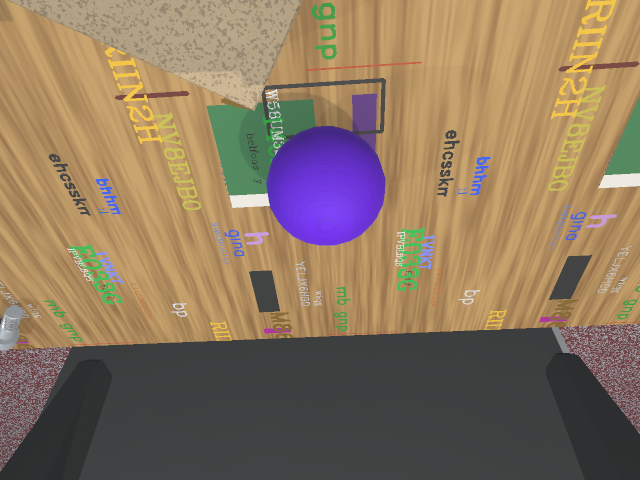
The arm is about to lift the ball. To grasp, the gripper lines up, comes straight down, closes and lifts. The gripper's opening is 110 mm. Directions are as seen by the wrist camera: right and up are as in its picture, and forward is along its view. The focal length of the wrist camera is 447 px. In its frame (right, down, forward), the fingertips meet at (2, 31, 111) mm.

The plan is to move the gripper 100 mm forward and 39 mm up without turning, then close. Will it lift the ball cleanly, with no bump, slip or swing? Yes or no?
No

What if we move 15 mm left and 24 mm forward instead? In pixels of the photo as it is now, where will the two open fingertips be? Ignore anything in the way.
(93, 345) and (458, 339)
